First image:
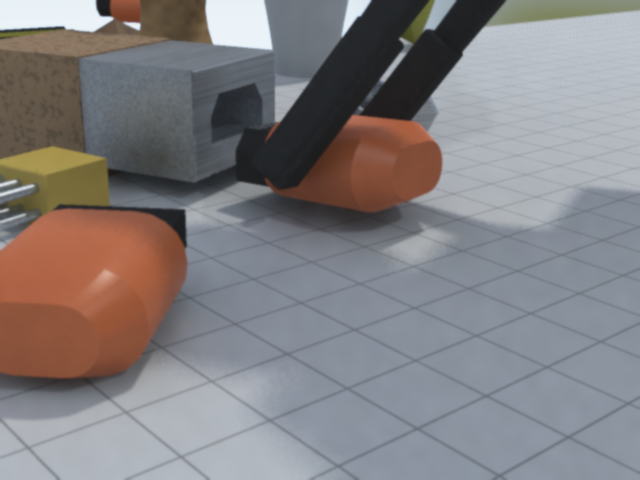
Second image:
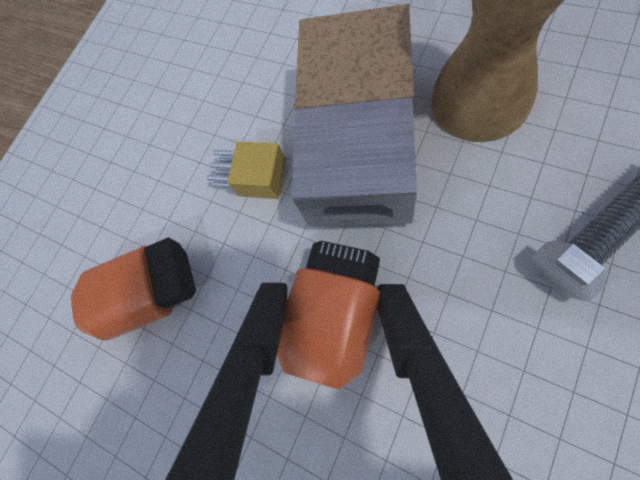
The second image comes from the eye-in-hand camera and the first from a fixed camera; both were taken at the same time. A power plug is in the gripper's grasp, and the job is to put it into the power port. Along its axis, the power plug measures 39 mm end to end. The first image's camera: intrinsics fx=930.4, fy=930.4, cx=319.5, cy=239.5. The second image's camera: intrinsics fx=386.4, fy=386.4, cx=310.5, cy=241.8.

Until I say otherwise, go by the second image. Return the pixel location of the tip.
x=346, y=251
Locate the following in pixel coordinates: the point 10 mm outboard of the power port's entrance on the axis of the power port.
x=356, y=245
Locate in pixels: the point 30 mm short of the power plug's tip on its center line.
x=319, y=349
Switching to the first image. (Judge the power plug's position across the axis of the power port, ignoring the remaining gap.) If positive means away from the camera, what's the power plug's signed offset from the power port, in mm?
-1.9 mm
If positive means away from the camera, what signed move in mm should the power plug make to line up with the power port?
+1.9 mm
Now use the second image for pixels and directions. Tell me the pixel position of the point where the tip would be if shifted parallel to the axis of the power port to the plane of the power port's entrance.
x=346, y=220
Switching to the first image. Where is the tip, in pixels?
x=269, y=148
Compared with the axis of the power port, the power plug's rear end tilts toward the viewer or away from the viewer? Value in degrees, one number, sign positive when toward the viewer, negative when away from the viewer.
14
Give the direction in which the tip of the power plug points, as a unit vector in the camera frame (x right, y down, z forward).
[-0.76, -0.17, 0.63]
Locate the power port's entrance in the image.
x=237, y=113
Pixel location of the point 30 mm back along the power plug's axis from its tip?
x=381, y=164
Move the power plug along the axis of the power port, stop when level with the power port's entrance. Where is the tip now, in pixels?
x=229, y=142
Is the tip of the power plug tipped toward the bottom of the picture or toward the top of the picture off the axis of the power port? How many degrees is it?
0°
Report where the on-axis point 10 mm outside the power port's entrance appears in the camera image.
x=277, y=117
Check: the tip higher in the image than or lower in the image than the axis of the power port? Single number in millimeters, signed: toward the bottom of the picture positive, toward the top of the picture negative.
6.6
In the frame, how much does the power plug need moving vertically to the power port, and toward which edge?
6.6 mm, toward the top edge
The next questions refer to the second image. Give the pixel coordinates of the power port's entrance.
x=356, y=212
